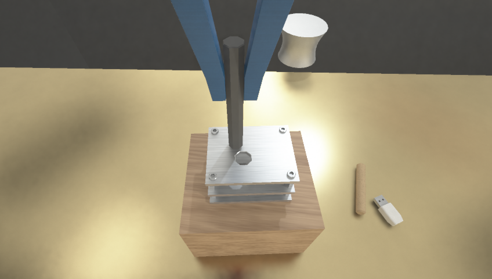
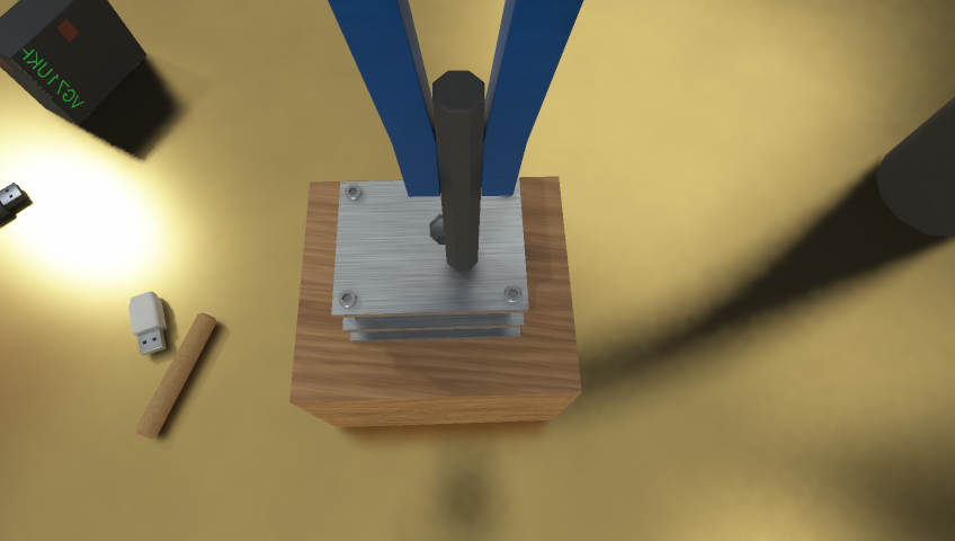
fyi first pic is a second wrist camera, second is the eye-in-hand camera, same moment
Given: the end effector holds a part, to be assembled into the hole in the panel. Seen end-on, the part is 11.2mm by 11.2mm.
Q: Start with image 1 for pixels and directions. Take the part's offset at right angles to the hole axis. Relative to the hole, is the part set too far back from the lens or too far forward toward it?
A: Too far back from the lens, 12.3 mm.

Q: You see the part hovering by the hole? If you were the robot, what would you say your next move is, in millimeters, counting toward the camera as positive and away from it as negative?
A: +12.3 mm
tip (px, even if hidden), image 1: (235, 143)
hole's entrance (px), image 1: (243, 157)
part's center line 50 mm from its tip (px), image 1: (234, 98)
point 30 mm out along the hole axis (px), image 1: (243, 134)
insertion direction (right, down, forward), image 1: [-0.01, 0.62, 0.78]
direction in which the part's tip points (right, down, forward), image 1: [-0.01, 0.63, 0.78]
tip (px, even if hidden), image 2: (462, 257)
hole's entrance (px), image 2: (446, 228)
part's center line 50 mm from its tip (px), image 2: (460, 185)
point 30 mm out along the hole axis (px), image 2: (443, 187)
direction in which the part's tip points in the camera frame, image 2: [-0.01, 0.37, 0.93]
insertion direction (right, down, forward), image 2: [-0.01, 0.38, 0.93]
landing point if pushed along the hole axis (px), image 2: (462, 259)
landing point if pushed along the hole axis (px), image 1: (235, 145)
